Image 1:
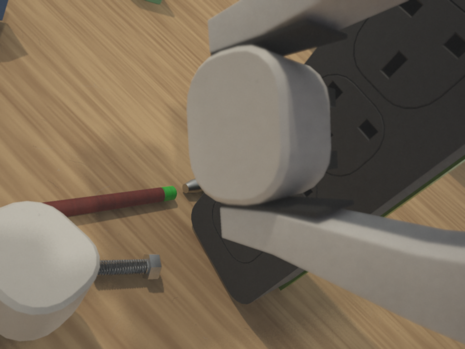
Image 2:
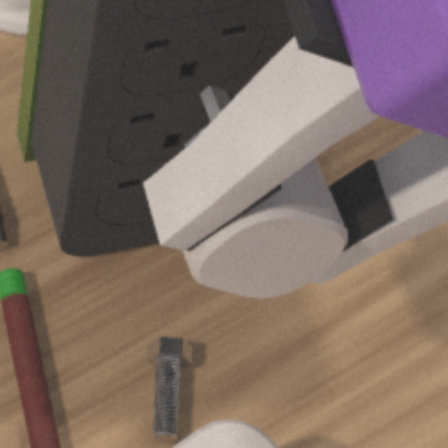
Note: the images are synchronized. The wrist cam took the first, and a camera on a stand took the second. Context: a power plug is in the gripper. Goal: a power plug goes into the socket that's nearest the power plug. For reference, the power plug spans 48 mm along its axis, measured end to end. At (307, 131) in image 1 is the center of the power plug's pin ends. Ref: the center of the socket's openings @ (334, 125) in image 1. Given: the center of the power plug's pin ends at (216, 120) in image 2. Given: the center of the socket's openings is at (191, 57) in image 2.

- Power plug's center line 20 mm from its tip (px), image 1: (280, 130)
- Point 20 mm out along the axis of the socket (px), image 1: (308, 127)
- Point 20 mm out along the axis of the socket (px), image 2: (211, 117)
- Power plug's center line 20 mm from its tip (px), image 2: (239, 177)
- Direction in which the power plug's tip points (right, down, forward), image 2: [-0.23, -0.82, 0.53]
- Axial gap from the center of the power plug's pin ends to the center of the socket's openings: 0.0209 m
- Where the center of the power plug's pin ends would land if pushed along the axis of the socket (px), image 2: (196, 57)
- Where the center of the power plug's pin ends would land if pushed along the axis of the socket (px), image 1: (335, 129)
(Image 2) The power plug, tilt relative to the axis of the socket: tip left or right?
Left
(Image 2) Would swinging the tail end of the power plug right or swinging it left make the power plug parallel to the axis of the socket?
Left
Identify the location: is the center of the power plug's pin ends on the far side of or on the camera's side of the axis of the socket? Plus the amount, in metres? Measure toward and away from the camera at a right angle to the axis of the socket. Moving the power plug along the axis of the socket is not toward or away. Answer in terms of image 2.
0.0011 m to the far side
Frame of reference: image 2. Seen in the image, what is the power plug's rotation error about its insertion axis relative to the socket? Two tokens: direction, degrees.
clockwise 39
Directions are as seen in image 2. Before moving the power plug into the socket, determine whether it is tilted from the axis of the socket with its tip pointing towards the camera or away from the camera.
Away
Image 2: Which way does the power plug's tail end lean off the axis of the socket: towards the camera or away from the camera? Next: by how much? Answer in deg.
6 degrees towards
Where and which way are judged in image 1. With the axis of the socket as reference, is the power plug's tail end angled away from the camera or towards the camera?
Towards
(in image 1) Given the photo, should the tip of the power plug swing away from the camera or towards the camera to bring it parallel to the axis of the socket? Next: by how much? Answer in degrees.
6 degrees towards
